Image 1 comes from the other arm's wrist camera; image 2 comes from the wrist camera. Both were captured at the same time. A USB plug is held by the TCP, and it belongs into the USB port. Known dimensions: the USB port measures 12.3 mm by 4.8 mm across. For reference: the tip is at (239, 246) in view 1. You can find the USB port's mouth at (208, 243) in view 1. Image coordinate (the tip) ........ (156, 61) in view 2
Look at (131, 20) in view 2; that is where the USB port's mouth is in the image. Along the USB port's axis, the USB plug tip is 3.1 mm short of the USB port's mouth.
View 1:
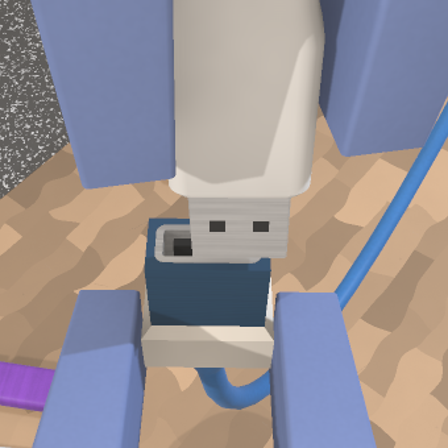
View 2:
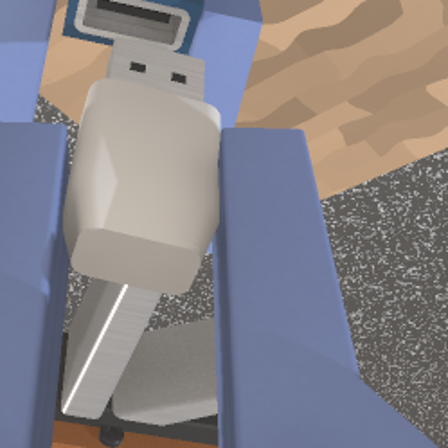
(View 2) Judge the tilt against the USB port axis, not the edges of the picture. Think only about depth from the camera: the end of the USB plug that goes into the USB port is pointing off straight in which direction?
Away from the camera
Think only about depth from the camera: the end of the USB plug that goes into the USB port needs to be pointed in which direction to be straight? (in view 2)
Toward the camera
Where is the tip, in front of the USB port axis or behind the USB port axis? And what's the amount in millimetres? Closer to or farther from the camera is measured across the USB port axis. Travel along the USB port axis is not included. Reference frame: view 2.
Behind, 3.8 mm
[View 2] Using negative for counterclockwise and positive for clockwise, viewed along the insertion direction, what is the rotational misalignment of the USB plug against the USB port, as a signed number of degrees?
+1.8°
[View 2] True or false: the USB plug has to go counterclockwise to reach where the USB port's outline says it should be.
True.
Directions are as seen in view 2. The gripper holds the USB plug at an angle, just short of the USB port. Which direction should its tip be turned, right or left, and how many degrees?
Left, 1.6 degrees
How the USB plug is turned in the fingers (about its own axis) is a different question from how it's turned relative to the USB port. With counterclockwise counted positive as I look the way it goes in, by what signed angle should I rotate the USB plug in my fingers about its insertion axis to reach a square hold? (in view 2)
14.4°
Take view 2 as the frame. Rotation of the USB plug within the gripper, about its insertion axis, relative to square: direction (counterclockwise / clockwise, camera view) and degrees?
clockwise, 14.4°
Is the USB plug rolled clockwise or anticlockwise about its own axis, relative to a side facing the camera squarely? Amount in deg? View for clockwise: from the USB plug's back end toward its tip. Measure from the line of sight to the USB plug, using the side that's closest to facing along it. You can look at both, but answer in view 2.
Clockwise, 10.6 degrees
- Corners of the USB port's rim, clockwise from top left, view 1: (164, 230), (252, 231), (253, 257), (162, 256)
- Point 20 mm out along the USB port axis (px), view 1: (208, 124)
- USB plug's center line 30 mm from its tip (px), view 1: (238, 24)
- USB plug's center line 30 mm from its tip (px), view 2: (139, 222)
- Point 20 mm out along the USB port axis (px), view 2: (122, 123)
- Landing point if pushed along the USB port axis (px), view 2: (157, 46)
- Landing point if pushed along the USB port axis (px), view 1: (238, 261)
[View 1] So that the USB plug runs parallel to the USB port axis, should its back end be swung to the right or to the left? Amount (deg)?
Right, 2.3 degrees
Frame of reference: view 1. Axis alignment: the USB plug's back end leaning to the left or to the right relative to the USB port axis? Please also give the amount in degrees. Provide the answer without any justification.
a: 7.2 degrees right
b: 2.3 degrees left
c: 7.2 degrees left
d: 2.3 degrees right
b
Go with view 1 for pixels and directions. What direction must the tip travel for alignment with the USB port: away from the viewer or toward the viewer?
Away
